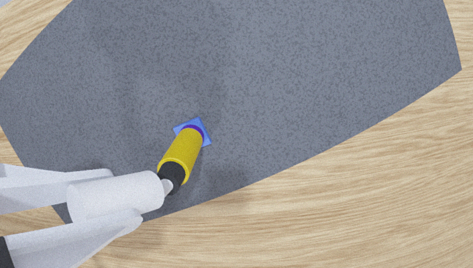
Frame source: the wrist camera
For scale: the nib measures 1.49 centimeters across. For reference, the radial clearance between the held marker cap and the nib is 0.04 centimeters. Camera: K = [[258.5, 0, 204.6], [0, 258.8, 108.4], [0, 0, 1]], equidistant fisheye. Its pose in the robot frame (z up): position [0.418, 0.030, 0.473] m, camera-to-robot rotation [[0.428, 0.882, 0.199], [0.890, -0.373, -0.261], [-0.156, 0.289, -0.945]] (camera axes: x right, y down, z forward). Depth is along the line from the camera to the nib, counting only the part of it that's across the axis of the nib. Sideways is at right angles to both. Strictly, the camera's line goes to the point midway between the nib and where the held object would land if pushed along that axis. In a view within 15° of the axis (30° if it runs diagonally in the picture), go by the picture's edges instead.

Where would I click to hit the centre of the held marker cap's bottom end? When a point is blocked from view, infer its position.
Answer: (151, 189)
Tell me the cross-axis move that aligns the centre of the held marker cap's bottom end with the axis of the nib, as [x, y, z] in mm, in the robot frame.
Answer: [7.0, -0.9, 0.0]
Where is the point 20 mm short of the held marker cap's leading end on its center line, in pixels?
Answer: (114, 199)
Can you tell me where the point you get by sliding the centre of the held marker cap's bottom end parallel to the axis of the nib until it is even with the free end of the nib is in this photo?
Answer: (155, 182)
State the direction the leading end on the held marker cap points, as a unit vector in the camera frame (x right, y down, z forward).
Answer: [0.62, 0.00, 0.78]
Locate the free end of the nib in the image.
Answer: (161, 194)
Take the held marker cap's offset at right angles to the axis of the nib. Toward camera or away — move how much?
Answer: 4.9 mm away from the camera.
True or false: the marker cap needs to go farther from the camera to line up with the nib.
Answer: True
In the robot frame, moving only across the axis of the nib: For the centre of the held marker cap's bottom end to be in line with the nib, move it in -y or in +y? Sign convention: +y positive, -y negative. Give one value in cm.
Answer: -0.09
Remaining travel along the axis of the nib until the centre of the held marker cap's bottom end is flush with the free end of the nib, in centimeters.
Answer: 0.64 cm
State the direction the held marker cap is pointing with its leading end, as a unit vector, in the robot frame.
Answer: [0.42, 0.35, -0.84]
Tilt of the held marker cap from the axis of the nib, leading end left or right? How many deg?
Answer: 33 deg right
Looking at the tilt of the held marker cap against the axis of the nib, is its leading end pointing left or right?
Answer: right
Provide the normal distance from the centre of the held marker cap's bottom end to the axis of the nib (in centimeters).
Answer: 0.70
